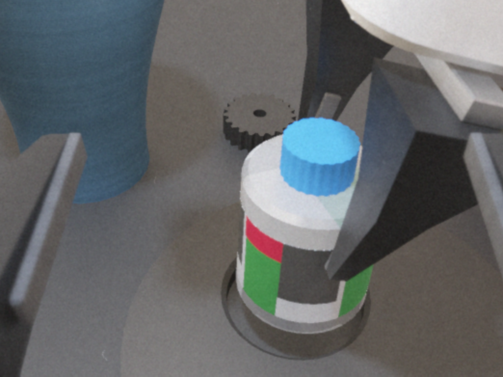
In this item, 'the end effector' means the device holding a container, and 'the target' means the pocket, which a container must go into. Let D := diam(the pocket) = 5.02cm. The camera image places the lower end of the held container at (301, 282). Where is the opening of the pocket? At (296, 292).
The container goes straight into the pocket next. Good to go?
No. Tilt the container's tail end 2° towards the camera, pivoting on its leading end. Then push it straight in.
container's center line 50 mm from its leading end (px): (316, 173)
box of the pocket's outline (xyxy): [226, 240, 364, 354]
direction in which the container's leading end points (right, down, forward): [-0.07, 0.80, 0.60]
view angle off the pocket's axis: 38°
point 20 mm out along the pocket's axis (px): (301, 255)
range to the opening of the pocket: 22.8 cm
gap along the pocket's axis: 5.6 mm
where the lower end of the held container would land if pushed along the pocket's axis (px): (299, 292)
